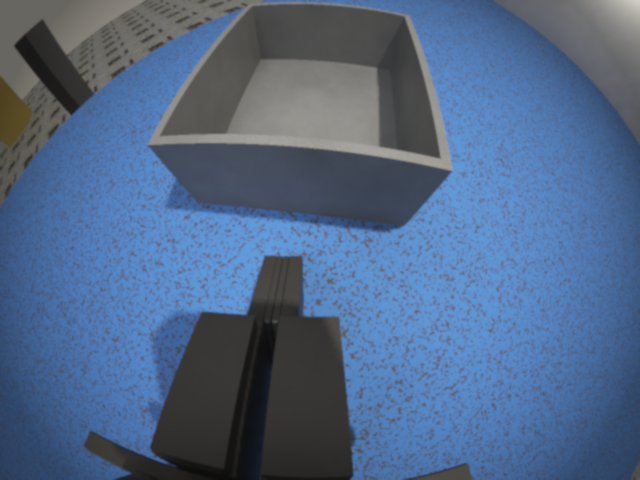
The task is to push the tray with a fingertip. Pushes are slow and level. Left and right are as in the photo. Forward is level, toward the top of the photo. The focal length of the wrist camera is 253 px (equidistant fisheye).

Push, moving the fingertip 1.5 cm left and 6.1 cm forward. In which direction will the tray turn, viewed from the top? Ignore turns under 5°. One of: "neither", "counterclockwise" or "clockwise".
clockwise

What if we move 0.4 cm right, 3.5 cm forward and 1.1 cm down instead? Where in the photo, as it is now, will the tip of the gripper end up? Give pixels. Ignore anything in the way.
(298, 212)

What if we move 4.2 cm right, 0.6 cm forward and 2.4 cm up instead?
(402, 250)
